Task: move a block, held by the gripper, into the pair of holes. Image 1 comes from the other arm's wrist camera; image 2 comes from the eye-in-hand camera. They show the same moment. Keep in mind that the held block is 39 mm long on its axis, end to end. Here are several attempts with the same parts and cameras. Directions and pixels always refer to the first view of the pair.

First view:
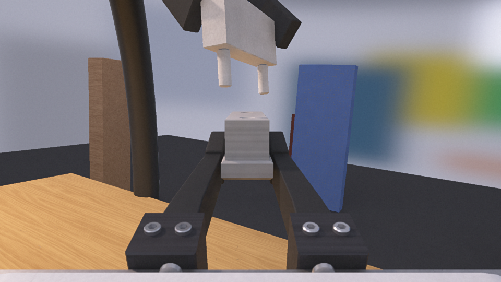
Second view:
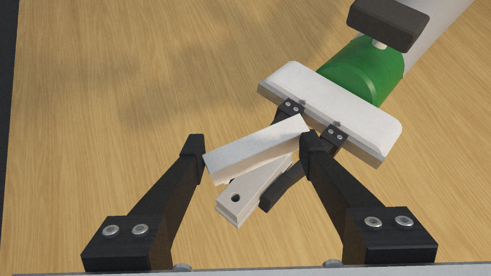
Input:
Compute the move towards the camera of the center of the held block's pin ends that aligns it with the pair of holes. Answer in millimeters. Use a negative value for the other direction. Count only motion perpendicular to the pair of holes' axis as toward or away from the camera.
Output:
0

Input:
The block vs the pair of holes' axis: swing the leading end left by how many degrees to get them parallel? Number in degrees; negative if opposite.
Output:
3

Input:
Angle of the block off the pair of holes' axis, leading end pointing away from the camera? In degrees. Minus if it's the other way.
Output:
-6

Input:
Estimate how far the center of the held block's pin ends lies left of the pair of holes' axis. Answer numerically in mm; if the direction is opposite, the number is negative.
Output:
0

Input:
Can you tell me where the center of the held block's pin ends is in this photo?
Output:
[247, 90]

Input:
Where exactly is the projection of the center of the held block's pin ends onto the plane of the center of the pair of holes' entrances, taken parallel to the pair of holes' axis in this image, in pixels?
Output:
[247, 114]

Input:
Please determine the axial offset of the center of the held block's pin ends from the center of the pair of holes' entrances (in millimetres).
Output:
11 mm

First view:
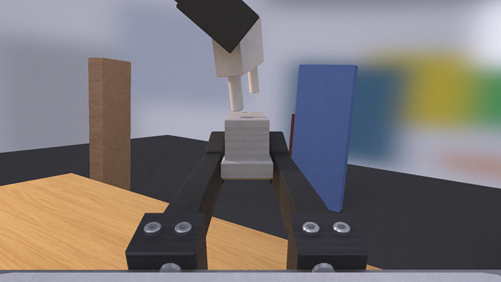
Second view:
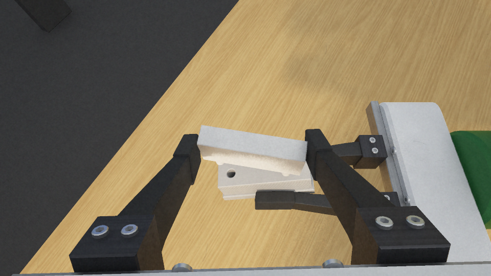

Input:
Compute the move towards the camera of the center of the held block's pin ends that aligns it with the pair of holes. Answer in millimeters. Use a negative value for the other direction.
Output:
5

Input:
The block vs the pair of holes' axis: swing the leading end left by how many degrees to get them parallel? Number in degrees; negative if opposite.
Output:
5

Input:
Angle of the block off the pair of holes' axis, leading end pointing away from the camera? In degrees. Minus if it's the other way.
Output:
10

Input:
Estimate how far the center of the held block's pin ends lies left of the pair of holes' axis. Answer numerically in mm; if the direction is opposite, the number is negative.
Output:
0

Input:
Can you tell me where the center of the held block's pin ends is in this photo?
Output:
[247, 100]

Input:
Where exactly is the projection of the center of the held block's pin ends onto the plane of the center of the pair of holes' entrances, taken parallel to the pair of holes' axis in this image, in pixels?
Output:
[247, 114]

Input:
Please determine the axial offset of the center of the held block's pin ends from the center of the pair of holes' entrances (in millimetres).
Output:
7 mm

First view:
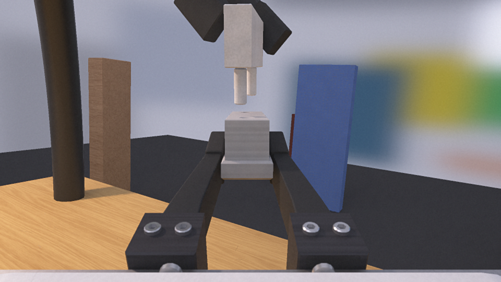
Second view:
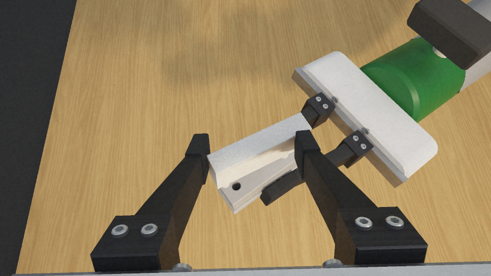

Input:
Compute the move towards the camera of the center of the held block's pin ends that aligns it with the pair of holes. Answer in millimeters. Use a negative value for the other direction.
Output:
6

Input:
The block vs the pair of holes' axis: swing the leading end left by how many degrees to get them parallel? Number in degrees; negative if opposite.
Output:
0

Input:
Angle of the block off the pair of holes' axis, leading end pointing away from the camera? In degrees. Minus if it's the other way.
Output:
5

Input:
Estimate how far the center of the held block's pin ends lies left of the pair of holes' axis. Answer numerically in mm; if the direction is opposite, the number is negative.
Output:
0

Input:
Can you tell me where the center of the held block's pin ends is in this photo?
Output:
[246, 99]

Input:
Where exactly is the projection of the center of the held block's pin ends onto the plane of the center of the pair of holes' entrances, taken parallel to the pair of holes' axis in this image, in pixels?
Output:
[246, 113]

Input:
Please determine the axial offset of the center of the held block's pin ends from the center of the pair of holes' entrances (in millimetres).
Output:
7 mm

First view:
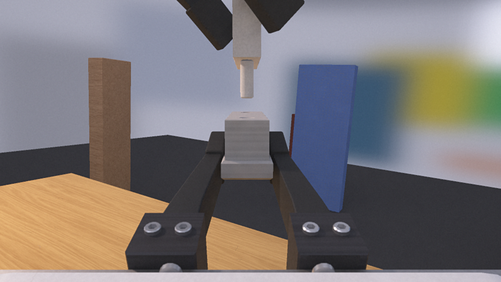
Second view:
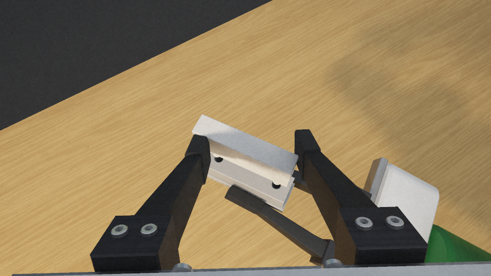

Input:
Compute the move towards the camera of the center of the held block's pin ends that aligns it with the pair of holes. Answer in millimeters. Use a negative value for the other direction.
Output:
0

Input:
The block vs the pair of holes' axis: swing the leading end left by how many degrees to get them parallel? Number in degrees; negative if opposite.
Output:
0

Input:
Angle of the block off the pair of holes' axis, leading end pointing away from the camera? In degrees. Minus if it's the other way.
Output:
0

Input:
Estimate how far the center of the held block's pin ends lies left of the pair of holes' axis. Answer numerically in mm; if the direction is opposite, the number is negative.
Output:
0

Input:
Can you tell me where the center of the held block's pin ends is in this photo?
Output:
[247, 97]

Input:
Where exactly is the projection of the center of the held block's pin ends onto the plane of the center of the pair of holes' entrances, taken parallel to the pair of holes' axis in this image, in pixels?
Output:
[247, 114]

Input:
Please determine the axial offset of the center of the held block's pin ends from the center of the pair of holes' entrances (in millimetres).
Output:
8 mm
